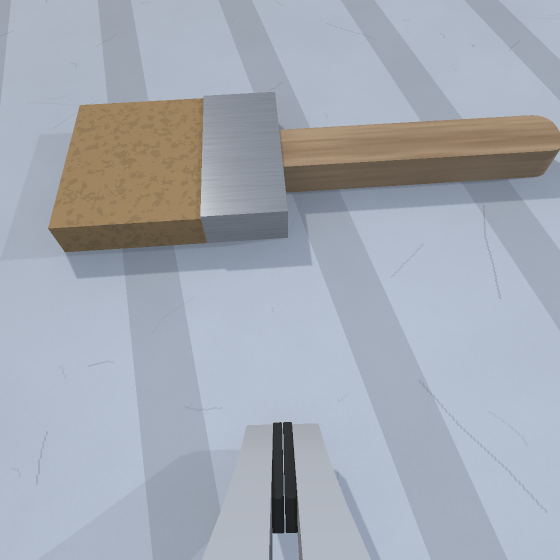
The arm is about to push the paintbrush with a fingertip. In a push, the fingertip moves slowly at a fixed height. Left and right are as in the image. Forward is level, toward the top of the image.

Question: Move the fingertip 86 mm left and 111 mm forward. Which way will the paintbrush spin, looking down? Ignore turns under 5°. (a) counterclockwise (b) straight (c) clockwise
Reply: c
